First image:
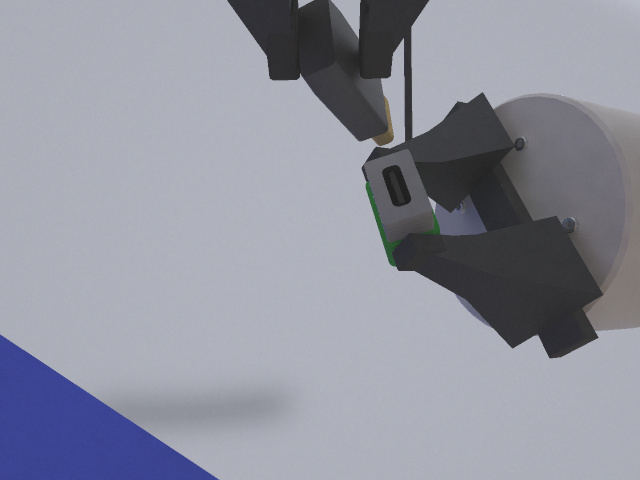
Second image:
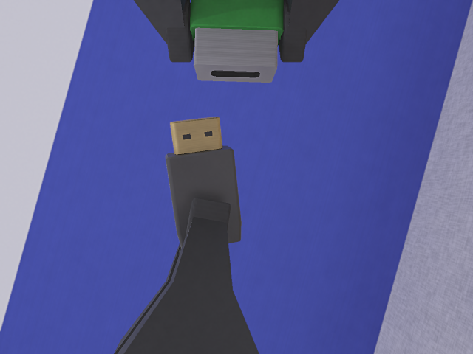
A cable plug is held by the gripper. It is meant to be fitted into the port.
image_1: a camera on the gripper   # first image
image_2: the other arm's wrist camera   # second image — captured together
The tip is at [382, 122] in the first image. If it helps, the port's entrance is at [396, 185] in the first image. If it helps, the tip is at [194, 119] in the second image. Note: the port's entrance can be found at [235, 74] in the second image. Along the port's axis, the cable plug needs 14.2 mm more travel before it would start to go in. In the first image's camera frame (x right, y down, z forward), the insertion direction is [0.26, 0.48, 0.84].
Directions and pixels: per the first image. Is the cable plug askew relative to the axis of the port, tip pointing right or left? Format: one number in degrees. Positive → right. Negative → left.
14.9
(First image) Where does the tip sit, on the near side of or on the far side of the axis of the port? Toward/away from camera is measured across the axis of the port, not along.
far side
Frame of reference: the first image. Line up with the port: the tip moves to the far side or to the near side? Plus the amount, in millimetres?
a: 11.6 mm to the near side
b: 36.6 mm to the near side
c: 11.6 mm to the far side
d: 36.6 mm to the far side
a
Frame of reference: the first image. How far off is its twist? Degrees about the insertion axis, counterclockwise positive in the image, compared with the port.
-10.4
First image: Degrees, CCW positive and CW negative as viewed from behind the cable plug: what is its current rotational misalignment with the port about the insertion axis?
-10.4°
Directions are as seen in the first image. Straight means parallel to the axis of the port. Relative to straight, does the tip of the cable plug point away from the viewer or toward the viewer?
away
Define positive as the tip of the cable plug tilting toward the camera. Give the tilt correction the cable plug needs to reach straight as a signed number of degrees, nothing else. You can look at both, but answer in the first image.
9.6
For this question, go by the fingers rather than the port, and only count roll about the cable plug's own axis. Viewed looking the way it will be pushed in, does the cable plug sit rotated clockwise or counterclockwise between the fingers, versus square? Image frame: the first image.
counterclockwise
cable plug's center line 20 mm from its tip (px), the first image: [351, 83]
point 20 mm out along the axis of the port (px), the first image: [386, 139]
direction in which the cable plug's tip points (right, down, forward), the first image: [0.48, 0.27, 0.84]
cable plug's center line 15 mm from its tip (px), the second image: [201, 169]
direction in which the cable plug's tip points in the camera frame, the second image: [-0.10, -0.97, -0.23]
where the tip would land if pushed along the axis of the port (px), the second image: [195, 71]
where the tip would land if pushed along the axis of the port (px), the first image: [389, 154]
